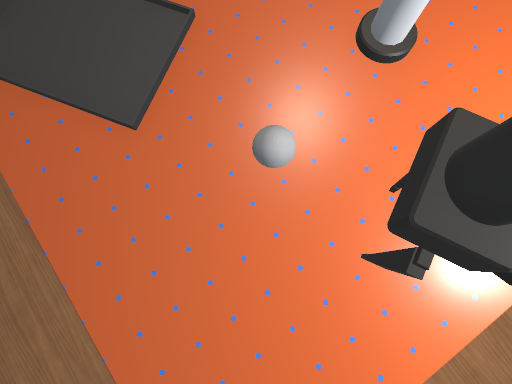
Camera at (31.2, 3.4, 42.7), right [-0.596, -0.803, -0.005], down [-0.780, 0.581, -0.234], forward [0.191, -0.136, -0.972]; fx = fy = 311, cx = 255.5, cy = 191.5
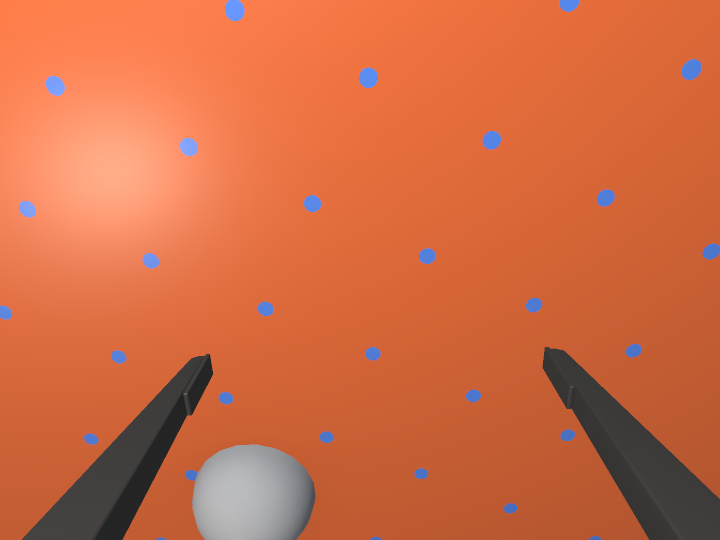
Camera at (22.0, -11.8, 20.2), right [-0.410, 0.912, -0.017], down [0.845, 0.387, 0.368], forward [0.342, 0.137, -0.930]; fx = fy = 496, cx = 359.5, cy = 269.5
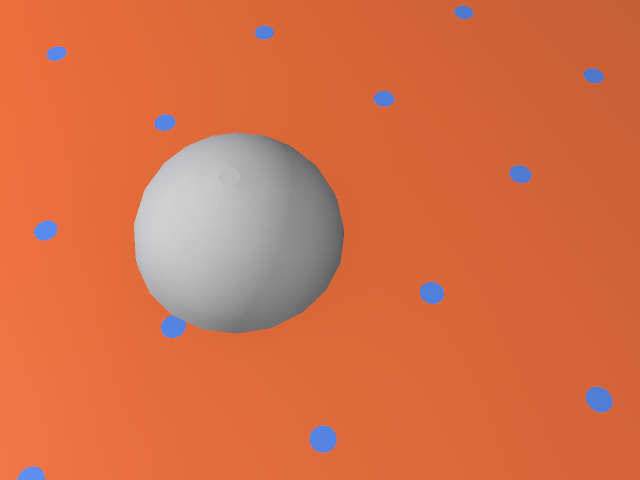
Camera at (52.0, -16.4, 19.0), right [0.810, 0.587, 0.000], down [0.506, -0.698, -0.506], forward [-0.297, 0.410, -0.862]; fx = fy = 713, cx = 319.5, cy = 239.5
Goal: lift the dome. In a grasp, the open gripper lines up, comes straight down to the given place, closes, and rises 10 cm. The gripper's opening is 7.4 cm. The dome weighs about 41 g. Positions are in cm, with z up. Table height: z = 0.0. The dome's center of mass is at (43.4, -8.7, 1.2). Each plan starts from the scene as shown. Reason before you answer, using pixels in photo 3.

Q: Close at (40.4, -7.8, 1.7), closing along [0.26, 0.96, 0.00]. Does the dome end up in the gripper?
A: Open fingertips: (68, 200) and (272, 81)
Their height above the table: 1.7 cm
Way in: clear.
Between the pads: nothing. They close 0.2 cm to the side of it.
Answer: No.

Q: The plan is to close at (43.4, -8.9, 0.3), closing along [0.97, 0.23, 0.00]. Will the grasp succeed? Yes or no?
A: Open fingertips: (130, 198) and (348, 278)
Their height above the table: 0.3 cm
Way in: clear.
The fingers overlap it by 2.9 cm from their tips.
Width at the pads: 6.2 cm
Once gripped, the pads press on it about 5° from head-on.
Weight: about 41 g
Center of mass: (236, 216), 0.2 cm horizontally from the middle of where it's gripped
The pads can hold that.
Answer: Yes
